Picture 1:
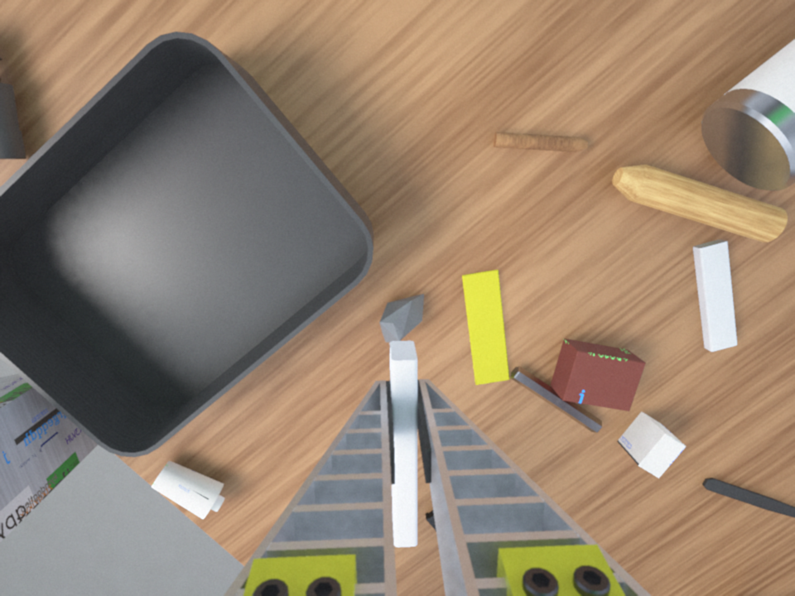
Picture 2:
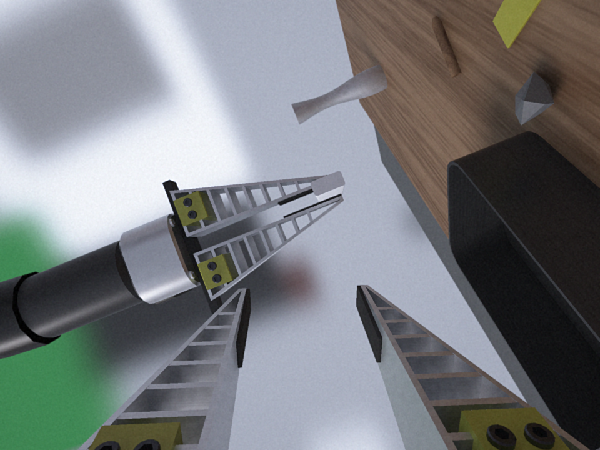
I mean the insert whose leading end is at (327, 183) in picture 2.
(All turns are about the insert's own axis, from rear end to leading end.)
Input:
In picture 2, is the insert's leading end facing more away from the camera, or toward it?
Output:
toward

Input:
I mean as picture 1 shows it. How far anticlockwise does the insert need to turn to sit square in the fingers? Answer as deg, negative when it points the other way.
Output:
0
